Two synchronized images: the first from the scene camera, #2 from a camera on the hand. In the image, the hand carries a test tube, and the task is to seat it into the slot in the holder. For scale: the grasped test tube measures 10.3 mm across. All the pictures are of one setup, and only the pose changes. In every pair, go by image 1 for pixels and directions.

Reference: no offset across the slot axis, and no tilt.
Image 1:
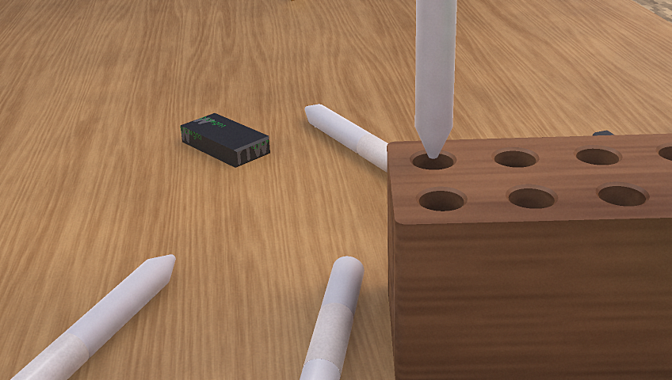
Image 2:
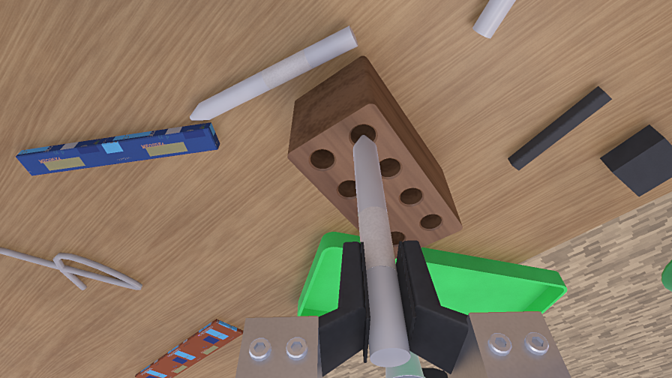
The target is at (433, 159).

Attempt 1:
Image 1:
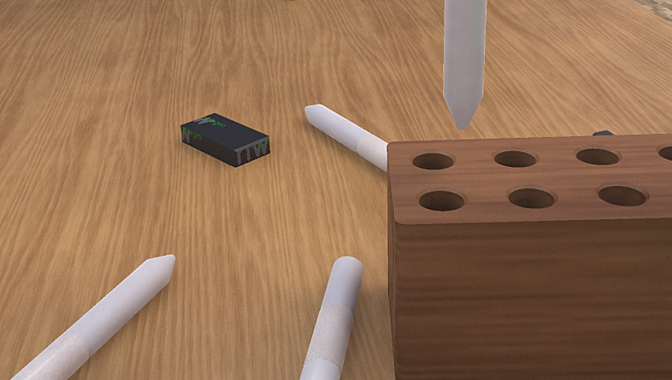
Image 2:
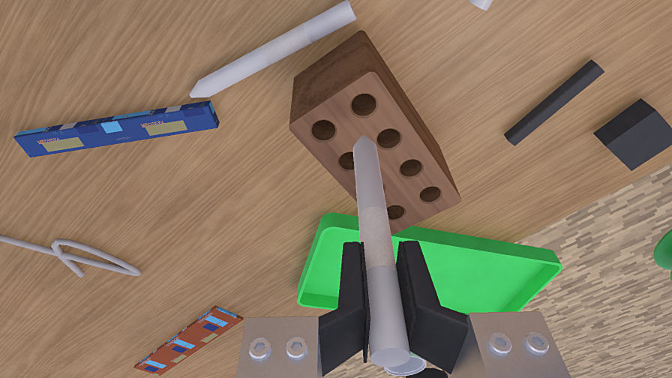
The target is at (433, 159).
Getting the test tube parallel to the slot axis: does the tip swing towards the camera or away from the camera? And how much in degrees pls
towards, 1°
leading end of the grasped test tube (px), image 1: (462, 127)
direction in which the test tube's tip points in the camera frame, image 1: [0.05, 0.87, 0.49]
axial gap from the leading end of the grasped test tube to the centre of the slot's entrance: 12 mm

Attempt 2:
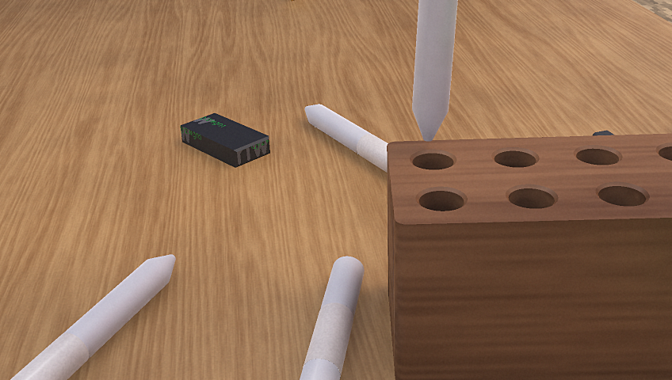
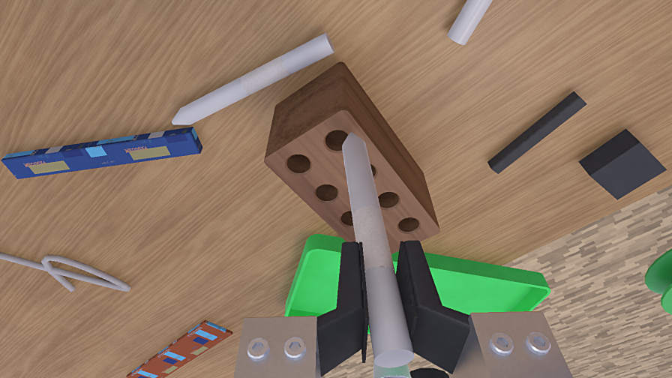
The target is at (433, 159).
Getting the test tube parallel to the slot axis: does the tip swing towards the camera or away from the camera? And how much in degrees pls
away, 3°
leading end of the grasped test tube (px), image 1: (427, 139)
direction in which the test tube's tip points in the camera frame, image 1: [-0.02, 0.90, 0.44]
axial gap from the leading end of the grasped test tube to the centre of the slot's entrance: 2 mm

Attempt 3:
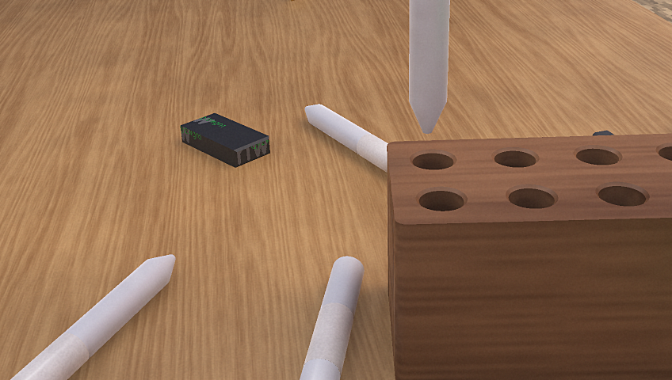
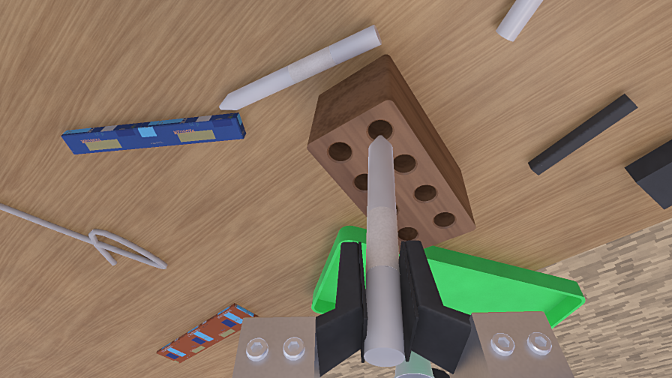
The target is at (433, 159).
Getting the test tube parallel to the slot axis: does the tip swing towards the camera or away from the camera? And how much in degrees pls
0°
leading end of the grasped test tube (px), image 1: (427, 131)
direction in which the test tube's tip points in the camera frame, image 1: [0.04, 0.88, 0.47]
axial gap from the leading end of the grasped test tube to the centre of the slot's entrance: 8 mm
